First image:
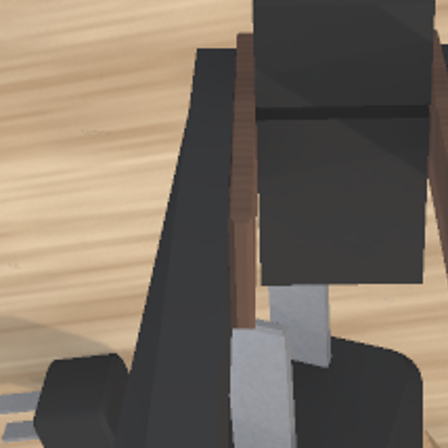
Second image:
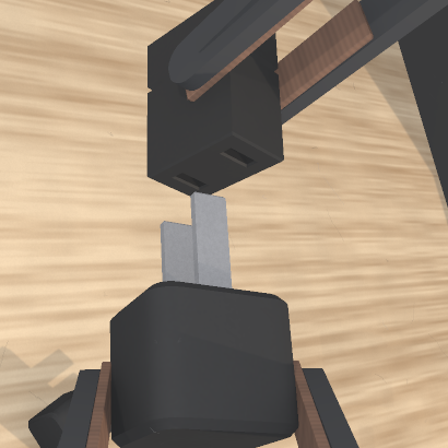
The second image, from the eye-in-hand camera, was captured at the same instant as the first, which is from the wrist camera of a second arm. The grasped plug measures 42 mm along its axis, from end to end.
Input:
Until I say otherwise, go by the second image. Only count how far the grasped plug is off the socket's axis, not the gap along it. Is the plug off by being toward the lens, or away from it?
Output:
Toward the lens, 4 mm.
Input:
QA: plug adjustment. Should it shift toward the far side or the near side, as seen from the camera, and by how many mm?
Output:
Far side, 4 mm
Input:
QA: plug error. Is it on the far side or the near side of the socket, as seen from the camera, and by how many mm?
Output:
Near side, 4 mm
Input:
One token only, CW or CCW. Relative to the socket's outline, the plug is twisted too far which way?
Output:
CCW
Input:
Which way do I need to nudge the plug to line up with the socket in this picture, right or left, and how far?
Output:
Right, 4 mm
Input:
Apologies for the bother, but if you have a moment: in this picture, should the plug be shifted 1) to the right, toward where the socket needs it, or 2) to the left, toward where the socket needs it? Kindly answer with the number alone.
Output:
1
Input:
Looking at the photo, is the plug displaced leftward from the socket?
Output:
Yes
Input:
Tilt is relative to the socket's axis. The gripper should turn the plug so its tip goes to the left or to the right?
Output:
So the tip goes to the right.
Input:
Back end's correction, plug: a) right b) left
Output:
b
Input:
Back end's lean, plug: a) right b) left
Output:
a
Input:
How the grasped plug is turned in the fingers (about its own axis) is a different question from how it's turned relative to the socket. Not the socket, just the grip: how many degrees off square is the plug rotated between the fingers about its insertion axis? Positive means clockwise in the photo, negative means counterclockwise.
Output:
26°
